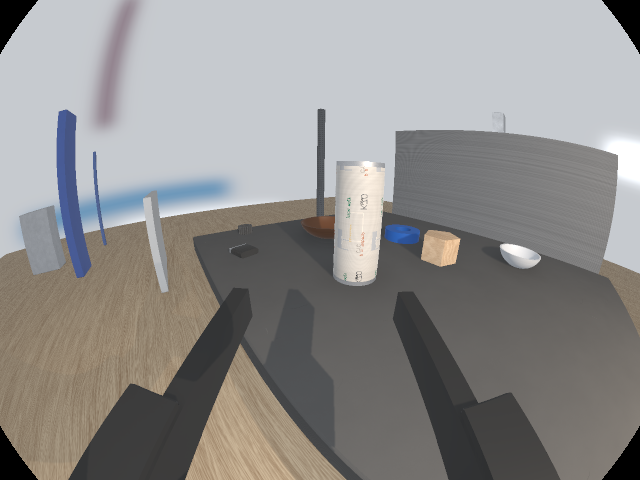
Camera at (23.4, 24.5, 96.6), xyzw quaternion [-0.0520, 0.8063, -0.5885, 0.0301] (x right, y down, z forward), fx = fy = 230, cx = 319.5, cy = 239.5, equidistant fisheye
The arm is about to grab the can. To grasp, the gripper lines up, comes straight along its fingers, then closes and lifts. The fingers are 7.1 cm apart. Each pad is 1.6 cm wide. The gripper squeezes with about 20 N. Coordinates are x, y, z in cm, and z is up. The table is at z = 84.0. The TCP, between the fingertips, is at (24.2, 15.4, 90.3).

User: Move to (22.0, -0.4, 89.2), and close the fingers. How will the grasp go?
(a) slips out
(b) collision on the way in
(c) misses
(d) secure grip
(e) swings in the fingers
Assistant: d
